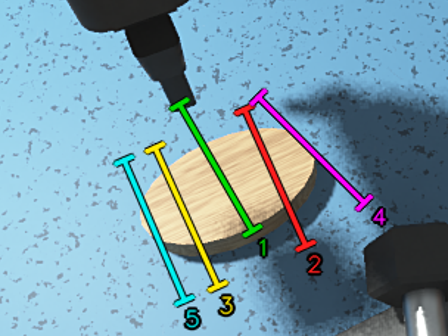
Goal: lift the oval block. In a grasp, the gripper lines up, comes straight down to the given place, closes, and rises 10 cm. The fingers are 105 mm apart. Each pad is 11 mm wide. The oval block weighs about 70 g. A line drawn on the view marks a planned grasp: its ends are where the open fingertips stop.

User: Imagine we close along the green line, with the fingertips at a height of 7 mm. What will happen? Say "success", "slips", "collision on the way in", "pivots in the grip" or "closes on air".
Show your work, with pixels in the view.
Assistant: Open fingertips: [179, 104] and [252, 230]
Way in: a finger hits the oval block at [243, 225].
Answer: collision on the way in
